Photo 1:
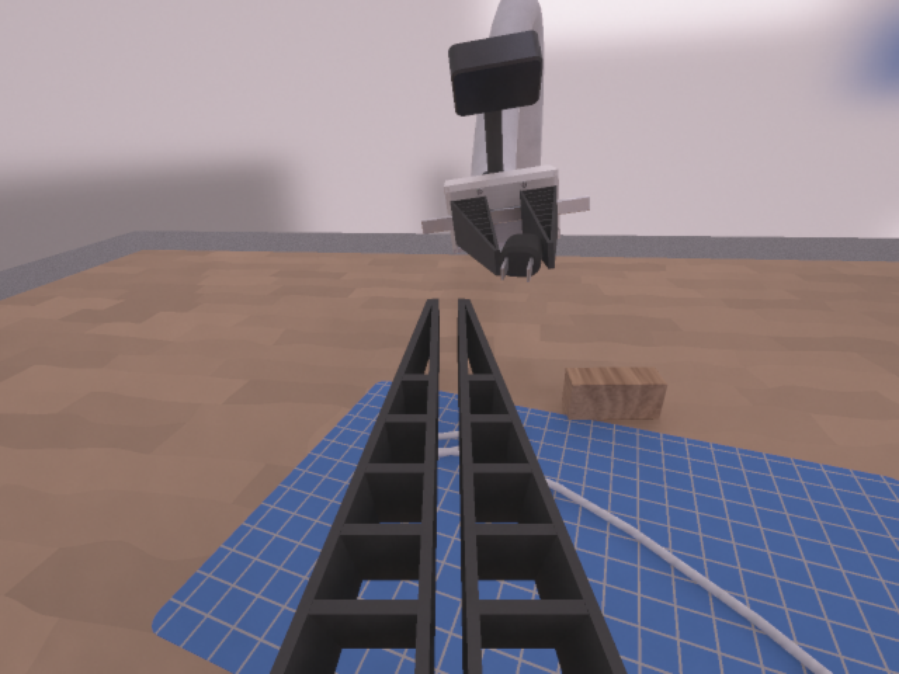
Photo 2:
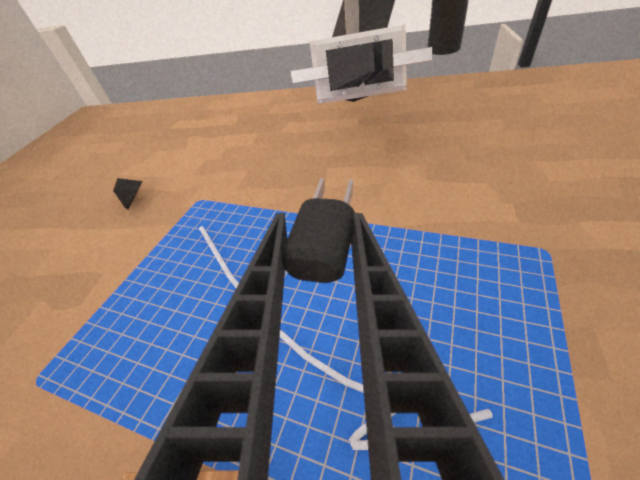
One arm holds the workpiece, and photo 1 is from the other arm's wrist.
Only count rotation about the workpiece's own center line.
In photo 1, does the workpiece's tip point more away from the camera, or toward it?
Toward
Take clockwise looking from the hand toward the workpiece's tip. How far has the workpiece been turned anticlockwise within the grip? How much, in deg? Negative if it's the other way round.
6
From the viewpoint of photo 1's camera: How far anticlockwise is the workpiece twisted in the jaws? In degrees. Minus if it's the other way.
-6
